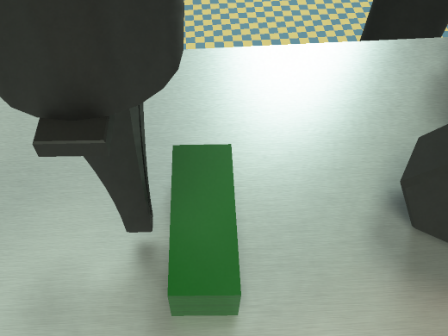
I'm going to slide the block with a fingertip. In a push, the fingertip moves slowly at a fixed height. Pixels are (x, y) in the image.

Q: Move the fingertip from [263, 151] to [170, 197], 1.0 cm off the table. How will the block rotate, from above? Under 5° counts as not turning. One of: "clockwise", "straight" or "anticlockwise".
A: anticlockwise

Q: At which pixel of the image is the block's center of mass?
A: [203, 224]

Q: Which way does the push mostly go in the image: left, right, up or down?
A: left
